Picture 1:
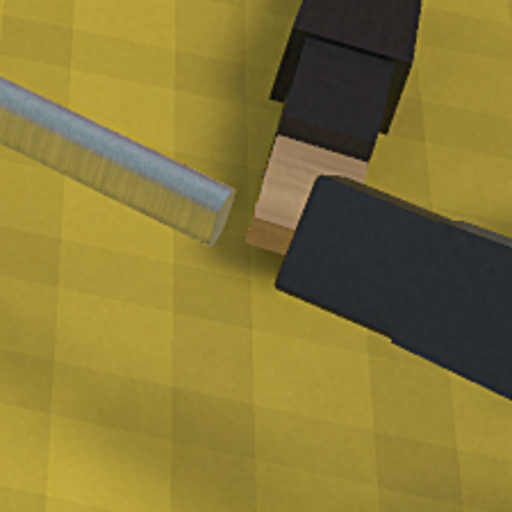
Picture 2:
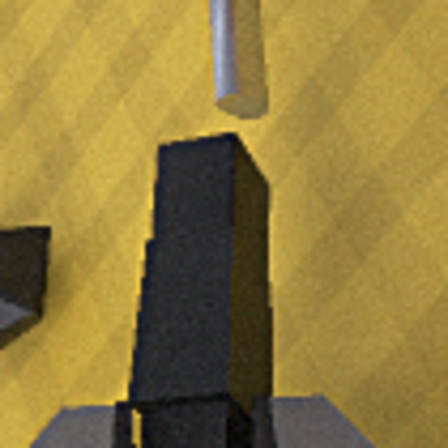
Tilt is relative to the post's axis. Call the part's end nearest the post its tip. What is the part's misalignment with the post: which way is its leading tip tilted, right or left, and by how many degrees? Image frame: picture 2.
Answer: Right, 5.5 degrees
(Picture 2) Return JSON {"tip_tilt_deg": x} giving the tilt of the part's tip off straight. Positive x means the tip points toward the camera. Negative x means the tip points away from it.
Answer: {"tip_tilt_deg": -2.2}
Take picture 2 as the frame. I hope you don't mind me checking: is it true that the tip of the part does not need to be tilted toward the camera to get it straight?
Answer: No
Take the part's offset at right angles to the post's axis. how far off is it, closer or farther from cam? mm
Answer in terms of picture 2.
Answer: closer, 2.0 mm
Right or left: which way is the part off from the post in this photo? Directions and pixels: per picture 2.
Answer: It's off to the left.
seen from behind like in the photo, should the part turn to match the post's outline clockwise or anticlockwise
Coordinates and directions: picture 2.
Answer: anticlockwise
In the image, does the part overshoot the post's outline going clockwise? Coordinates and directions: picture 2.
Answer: Yes.
